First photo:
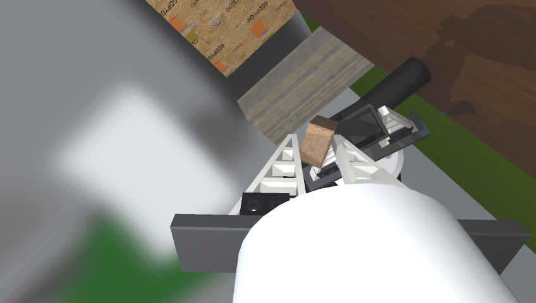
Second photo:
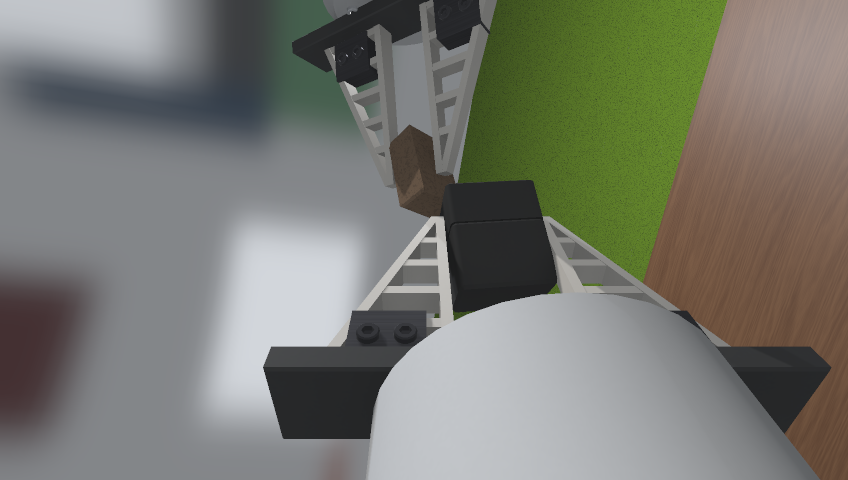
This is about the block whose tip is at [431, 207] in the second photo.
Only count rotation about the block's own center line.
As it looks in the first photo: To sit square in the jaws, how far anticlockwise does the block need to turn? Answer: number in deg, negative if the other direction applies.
16

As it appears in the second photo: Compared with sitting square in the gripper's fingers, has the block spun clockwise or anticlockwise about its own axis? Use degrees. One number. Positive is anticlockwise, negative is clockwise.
16

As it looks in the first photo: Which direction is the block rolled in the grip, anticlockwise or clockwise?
Clockwise

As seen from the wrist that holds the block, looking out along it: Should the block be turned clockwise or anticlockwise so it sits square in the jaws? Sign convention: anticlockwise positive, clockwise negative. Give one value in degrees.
16
